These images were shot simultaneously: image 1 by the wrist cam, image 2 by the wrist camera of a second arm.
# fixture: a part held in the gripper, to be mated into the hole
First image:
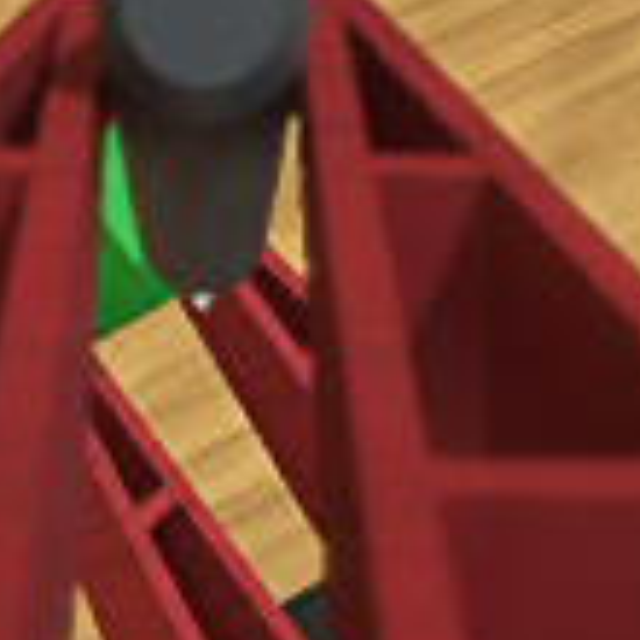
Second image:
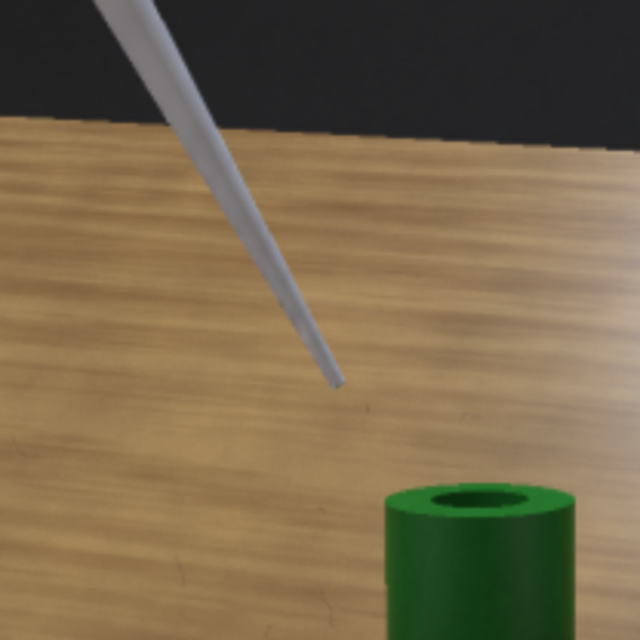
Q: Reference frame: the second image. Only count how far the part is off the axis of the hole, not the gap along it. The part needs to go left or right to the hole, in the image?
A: Right
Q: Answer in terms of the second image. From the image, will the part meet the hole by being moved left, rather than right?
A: No
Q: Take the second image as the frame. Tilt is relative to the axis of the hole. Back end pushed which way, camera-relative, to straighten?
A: Toward the camera.
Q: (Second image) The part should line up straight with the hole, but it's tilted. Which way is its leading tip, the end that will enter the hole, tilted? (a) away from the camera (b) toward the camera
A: b
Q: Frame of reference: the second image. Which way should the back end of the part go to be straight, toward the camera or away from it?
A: Toward the camera, by 11.6°.
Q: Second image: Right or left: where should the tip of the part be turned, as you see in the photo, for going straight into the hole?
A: left
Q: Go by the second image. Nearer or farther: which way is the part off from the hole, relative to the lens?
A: Nearer
